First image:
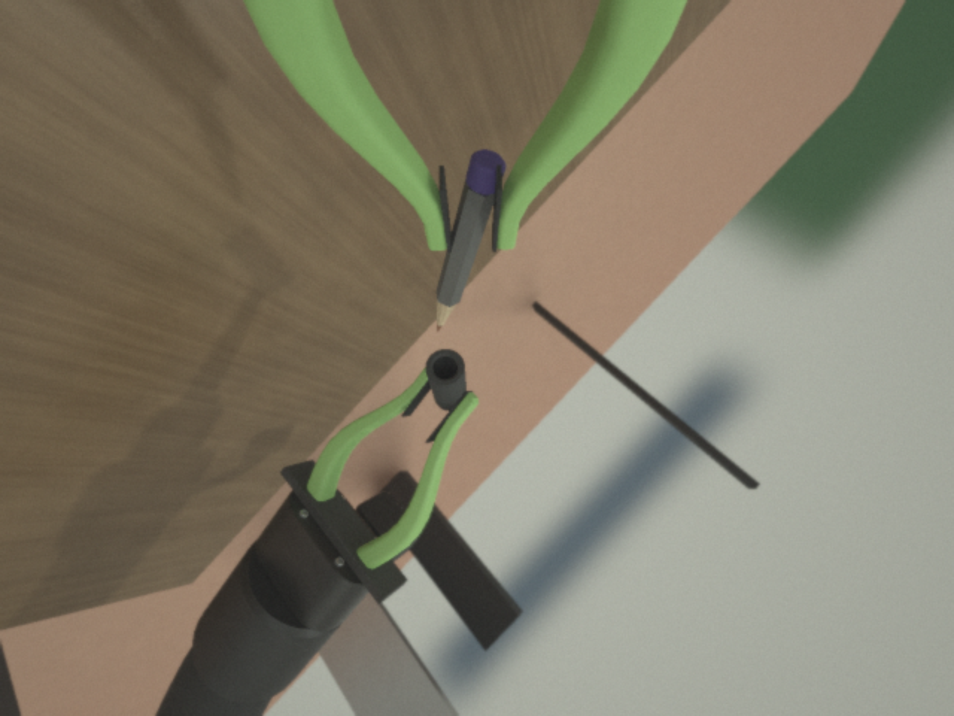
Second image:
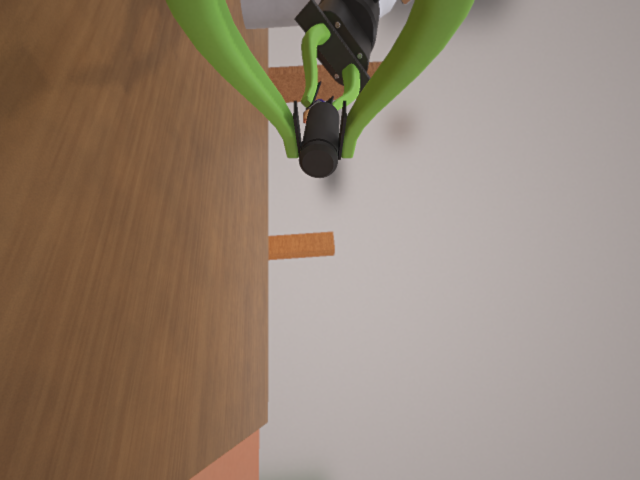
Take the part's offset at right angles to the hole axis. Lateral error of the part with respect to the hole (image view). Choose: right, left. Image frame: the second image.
Left
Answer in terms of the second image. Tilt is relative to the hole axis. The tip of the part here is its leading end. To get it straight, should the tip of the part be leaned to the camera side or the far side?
Lean it 16° to the far side.
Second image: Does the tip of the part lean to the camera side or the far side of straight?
It leans to the camera side, by 16°.
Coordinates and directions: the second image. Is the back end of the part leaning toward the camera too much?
No
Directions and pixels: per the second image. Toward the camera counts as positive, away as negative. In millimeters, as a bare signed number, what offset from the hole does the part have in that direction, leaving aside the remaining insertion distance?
-9
